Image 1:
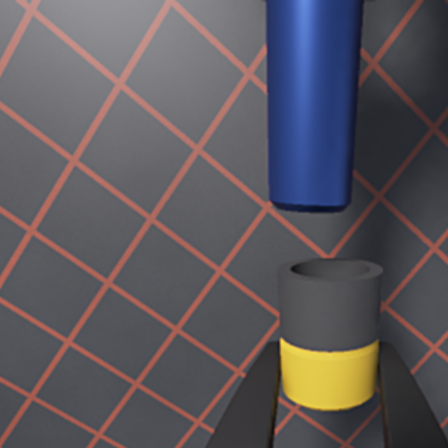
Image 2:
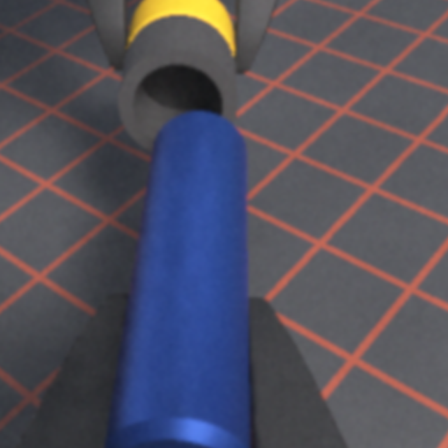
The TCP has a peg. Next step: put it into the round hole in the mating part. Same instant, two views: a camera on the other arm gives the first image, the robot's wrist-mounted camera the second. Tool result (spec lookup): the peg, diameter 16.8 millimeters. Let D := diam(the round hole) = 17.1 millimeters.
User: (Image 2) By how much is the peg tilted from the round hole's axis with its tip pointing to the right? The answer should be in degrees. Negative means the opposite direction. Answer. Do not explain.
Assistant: 2

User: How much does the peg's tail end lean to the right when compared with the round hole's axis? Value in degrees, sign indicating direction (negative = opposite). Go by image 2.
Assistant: -2

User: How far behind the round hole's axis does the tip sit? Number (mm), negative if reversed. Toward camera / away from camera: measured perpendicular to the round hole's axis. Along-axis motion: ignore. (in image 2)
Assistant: 1.5

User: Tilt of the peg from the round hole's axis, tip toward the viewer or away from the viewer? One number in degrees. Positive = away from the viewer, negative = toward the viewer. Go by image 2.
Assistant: 0

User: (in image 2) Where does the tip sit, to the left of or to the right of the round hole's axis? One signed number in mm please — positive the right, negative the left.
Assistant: 4.2

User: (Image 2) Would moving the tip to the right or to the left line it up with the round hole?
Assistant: left

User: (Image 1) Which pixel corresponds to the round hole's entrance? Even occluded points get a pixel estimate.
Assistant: [330, 268]

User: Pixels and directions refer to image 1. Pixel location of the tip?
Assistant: [309, 209]

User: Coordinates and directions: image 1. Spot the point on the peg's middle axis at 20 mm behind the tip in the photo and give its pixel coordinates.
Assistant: [312, 95]

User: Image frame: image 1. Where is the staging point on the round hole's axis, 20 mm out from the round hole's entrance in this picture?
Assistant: [330, 165]

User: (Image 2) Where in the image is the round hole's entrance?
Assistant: [178, 107]

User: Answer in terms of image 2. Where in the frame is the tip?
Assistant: [199, 149]

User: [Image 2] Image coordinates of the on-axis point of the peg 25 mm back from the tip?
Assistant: [193, 240]

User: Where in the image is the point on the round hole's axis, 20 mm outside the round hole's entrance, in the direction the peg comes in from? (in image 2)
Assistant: [175, 168]

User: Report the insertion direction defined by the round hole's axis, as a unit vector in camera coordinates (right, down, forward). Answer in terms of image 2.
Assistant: [0.01, -0.73, 0.68]

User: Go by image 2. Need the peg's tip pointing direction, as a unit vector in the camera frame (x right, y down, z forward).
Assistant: [0.05, -0.73, 0.68]

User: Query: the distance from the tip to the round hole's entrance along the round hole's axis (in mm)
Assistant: 11.7

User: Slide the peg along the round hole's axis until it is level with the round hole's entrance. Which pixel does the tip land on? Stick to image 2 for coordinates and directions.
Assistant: [200, 114]

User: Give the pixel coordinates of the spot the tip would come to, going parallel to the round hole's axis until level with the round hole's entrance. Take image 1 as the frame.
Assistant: [310, 266]
